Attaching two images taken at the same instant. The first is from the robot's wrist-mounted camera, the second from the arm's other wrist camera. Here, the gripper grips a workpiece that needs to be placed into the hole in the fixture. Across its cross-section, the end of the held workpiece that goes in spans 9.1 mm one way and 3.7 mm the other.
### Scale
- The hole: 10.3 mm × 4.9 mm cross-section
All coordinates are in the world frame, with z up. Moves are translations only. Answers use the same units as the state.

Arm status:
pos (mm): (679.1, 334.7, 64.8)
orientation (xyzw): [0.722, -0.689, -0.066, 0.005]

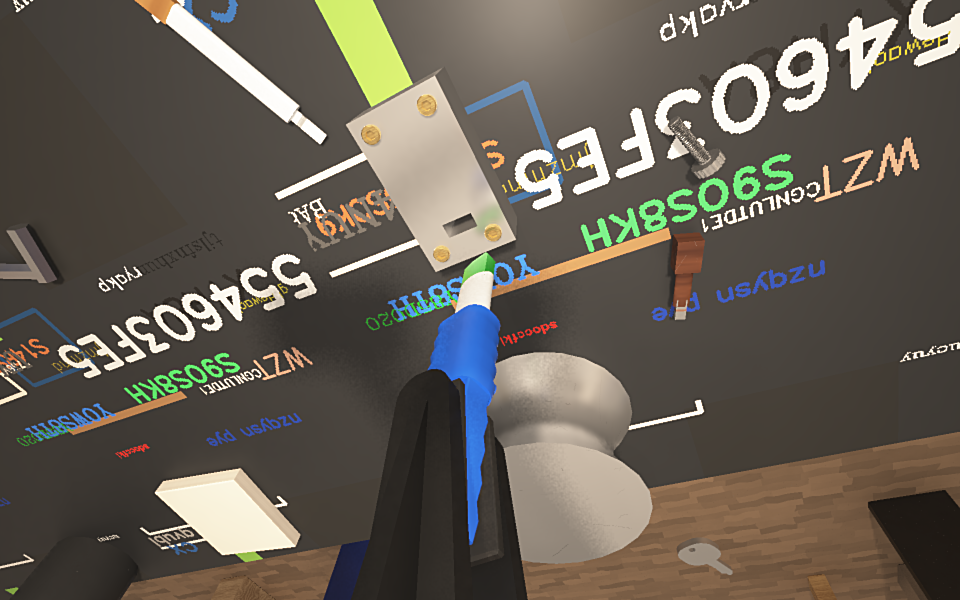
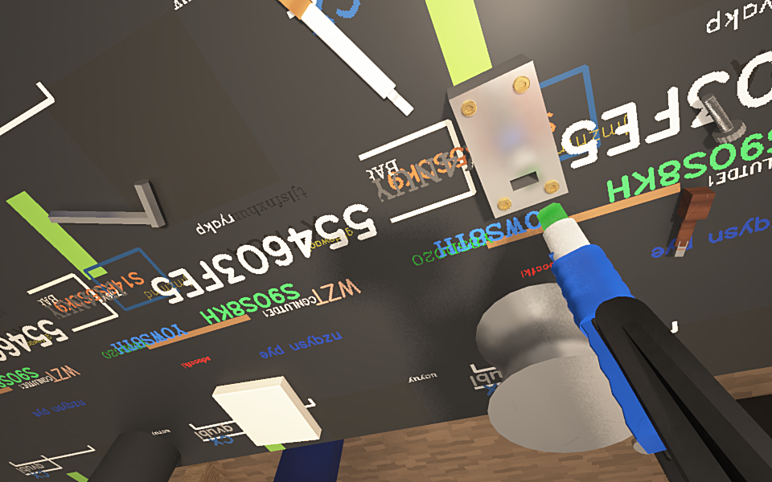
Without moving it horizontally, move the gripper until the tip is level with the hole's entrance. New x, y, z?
(679.1, 334.7, 54.1)
